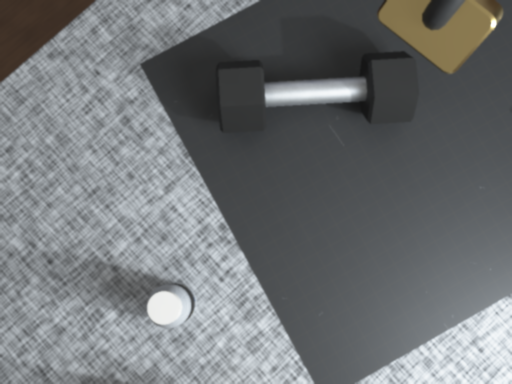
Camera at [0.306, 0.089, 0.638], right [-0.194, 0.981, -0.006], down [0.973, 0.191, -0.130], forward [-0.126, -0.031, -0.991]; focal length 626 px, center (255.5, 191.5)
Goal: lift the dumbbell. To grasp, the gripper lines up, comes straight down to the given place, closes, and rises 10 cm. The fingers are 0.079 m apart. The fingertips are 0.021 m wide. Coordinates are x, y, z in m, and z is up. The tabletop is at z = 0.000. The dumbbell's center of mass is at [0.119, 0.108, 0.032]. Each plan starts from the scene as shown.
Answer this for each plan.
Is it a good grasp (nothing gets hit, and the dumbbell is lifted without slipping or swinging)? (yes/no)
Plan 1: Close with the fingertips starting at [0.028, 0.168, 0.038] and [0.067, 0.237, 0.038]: no
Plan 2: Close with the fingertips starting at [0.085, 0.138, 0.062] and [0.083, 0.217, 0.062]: no
